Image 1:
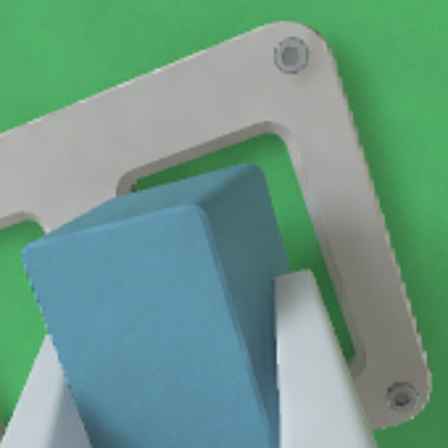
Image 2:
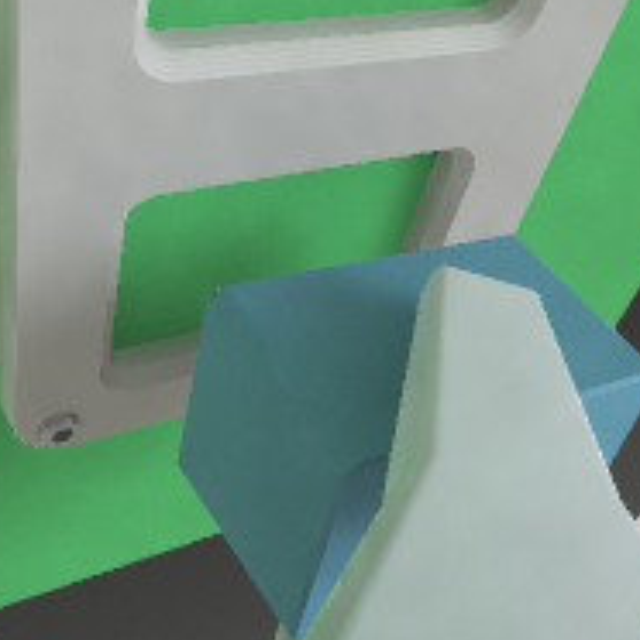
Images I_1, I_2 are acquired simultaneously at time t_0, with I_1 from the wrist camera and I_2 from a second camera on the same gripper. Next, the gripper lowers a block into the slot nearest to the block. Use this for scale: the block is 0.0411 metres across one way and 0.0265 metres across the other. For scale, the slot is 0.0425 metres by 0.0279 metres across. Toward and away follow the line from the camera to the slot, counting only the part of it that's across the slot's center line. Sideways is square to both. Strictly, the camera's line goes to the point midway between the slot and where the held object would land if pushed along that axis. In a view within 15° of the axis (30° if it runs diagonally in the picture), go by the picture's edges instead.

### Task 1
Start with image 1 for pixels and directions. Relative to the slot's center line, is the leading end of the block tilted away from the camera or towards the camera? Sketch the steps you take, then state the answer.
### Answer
Leading end at (216, 309)
20 mm back along its center line: (169, 361)
If it were straight, that would be at (187, 360)
The difference has a component of 9.3 px away from the camera
At about 6.65 px/mm, that's 9.3 / 6.65 = 1.4 mm
Its rear end leans asin(1.4 / 20) = 4° that way, so its leading end points towards the camera
Answer: Towards

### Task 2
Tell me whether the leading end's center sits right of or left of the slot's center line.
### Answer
Left

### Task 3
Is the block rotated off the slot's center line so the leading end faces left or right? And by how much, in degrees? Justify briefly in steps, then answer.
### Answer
Leading end at (216, 309)
20 mm back along its center line: (169, 361)
If it were straight, that would be at (187, 360)
The difference has a component of 15.6 px left
At about 7.49 px/mm, that's 15.6 / 7.49 = 2.1 mm
Its rear end leans asin(2.1 / 20) = 6° that way, so its leading end points right
Answer: Right, 6°

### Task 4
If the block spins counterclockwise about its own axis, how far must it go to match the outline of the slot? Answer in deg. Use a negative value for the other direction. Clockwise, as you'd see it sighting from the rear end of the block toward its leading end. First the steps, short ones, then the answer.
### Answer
Across its leading end, its midline runs from (178, 184) to (251, 423)
Matched to the slot, that would run from (171, 186) to (258, 422)
So it's rolled about 4° clockwise
Answer: 4

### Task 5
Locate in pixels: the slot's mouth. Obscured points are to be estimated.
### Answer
(241, 278)

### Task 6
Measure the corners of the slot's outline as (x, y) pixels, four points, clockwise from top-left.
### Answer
(121, 186), (278, 129), (359, 368), (209, 406)

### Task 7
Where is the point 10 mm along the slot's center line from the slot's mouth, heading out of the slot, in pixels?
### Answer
(230, 298)

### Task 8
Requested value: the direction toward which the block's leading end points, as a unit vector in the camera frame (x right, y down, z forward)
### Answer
[0.35, -0.38, 0.86]

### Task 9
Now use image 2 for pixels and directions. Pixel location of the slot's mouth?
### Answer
(291, 270)

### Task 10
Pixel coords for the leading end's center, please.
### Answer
(351, 347)

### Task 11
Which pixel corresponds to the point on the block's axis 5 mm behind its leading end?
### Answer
(374, 375)

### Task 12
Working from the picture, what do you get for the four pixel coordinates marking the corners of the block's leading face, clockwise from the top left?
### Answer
(211, 288), (515, 233), (452, 389), (178, 466)

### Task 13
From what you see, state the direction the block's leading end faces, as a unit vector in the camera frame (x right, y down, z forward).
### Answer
[-0.56, -0.67, 0.49]

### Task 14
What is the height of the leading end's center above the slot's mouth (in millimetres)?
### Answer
14.2 mm

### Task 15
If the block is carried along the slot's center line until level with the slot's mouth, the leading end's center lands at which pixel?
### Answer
(294, 261)

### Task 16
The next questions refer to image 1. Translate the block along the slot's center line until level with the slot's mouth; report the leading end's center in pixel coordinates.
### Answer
(232, 280)

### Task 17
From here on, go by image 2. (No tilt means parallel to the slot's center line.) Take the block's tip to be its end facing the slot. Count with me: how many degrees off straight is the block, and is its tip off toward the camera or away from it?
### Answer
5 degrees, away from the camera.
